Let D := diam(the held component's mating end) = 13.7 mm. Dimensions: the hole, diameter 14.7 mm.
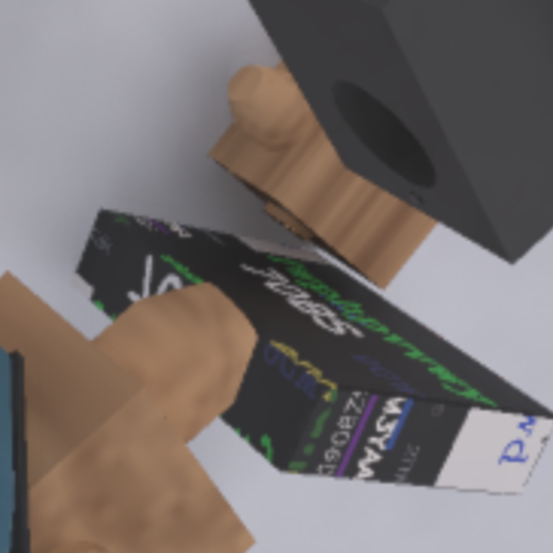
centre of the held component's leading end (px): (230, 310)
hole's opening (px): (382, 134)
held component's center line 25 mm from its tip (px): (40, 480)
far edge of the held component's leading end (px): (224, 315)
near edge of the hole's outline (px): (398, 118)
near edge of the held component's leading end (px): (235, 306)
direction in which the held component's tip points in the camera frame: [0.75, -0.65, 0.10]
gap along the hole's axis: 25 mm
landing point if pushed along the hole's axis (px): (412, 144)
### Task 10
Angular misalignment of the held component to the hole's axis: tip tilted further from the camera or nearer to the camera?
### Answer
further
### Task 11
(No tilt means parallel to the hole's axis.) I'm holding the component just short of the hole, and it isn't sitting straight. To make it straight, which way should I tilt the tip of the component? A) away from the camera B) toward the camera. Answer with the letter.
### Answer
B
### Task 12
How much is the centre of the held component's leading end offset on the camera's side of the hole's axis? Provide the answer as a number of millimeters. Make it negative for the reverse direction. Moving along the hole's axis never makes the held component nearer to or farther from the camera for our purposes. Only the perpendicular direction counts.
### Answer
5
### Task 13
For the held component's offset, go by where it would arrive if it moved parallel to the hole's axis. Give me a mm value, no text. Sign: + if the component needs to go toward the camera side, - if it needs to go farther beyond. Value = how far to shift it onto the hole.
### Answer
-5
